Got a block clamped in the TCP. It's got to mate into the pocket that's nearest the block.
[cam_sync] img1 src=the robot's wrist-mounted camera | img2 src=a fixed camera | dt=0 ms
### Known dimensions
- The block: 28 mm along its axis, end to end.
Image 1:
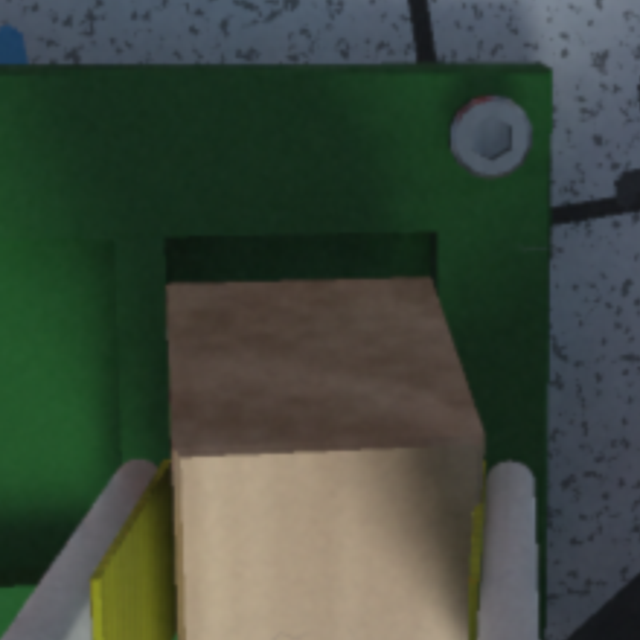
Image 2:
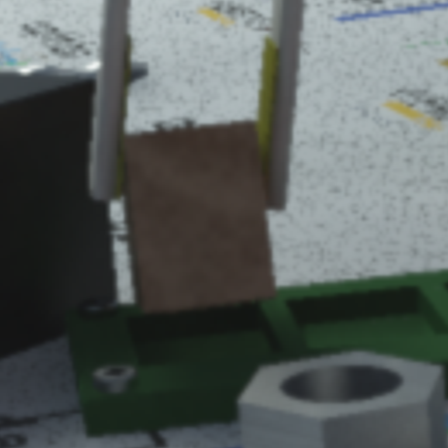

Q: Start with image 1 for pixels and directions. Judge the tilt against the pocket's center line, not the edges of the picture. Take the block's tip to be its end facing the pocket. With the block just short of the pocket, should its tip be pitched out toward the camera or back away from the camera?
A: Back away from the camera
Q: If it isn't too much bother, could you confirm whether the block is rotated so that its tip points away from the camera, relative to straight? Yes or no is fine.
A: No
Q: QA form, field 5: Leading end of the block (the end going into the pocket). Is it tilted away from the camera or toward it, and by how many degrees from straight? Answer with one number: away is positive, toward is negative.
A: -12°
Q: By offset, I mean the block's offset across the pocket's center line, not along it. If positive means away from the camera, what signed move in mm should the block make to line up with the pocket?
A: -0.8 mm
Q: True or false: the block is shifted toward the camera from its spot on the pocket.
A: False
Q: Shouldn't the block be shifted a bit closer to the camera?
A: Yes
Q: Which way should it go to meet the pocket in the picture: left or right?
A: Right
